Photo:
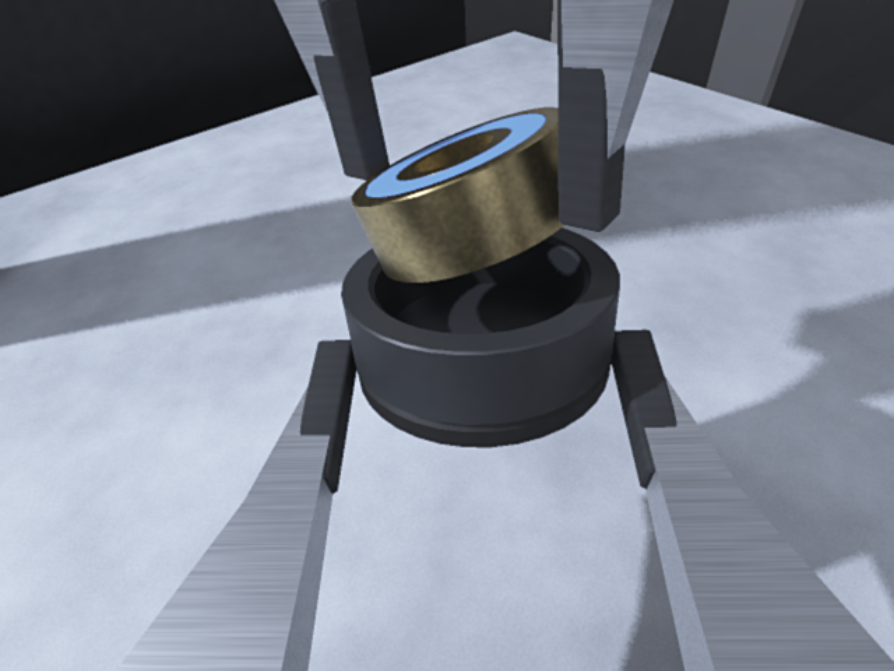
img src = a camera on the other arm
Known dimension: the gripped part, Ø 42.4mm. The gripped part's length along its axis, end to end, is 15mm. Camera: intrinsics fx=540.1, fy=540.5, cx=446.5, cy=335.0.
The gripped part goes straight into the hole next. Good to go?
Not yet. Tilt the gripped part's tail end 17° right and 5° closer to the camera, pivoting on its leading end. Shift the gripped part 0.9 mm left and 1.6 mm closer to the camera. Then push it straight in.

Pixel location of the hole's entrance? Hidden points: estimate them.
[477, 271]

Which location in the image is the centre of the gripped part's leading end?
[480, 226]

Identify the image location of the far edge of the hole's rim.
[476, 228]

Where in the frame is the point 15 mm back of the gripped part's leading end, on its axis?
[453, 154]

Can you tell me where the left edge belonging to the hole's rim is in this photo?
[374, 276]

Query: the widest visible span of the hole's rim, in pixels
212 px

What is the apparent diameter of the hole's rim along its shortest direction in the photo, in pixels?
101 px

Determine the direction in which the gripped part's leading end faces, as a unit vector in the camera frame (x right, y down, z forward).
[0.37, 0.81, 0.46]

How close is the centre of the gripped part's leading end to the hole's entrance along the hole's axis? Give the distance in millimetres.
9.2 mm

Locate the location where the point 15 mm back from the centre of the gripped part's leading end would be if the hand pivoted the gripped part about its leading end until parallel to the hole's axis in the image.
[476, 150]

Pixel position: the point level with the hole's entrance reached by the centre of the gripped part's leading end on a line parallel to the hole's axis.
[482, 267]

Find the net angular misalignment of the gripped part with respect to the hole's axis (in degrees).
18°
